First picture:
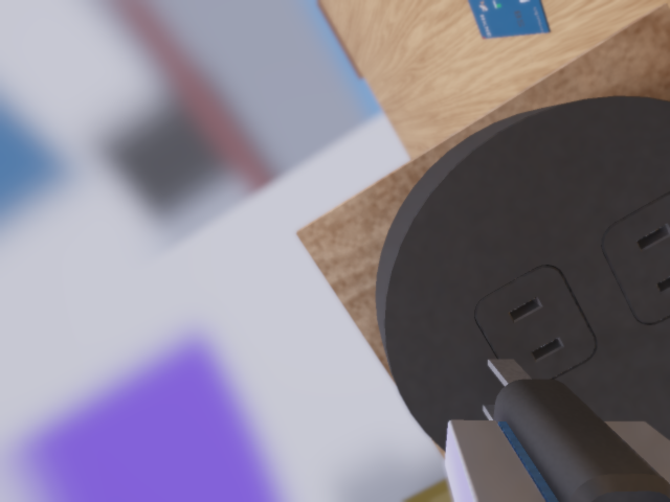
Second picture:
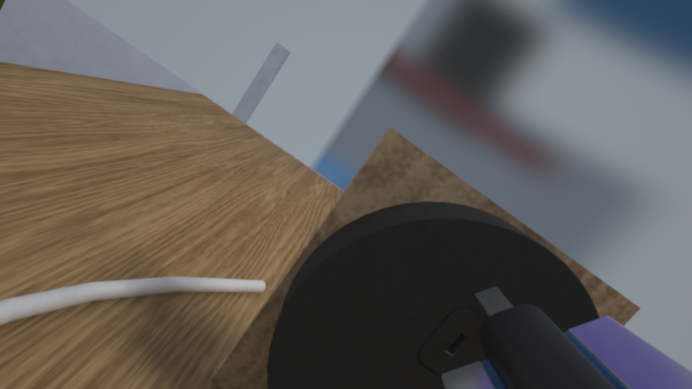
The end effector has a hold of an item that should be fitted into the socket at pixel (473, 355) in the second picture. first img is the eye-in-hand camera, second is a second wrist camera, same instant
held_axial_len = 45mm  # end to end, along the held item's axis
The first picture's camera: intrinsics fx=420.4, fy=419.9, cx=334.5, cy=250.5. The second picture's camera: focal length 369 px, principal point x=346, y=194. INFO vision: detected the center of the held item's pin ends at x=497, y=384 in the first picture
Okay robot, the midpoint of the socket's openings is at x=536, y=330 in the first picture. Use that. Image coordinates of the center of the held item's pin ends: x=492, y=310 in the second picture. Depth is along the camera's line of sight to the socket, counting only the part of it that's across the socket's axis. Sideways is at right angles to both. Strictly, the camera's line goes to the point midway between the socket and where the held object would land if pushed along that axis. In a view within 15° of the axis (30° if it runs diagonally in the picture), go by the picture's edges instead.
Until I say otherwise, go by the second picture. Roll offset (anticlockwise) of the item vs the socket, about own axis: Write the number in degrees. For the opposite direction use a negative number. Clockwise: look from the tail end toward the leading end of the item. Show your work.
Across its leading end, its midline runs from x=481, y=313 to x=503, y=306
Matched to the socket, that would run from x=485, y=318 to x=499, y=302
So it's rolled about 33° clockwise
Answer: -33
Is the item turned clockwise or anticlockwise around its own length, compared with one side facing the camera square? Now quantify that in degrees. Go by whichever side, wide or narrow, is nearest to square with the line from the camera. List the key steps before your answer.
Across its leading end, its midline runs from x=481, y=313 to x=503, y=306
Square to the camera, that would run from x=483, y=316 to x=502, y=304
So it's rolled about 14° clockwise
Answer: 14° clockwise
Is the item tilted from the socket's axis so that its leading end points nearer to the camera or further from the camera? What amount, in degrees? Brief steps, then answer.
If it were straight, the item would be seen about 36° from end-on
It's seen about 36° from end-on
Its tail end leans 36 - 36 = 0°
Answer: 0°
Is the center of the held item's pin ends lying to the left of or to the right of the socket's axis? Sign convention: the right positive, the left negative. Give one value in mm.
11.6
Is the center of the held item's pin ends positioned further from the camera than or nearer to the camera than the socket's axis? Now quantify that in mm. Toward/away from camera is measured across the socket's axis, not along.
11.8 mm nearer
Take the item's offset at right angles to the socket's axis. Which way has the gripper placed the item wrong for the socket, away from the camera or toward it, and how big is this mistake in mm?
Toward the camera, 11.8 mm.
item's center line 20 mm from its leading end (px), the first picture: x=536, y=435
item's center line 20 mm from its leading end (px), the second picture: x=524, y=355
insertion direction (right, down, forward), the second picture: [0.00, -0.21, 0.98]
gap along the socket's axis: 2.3 mm
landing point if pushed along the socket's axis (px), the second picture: x=489, y=306
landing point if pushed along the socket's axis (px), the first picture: x=493, y=379
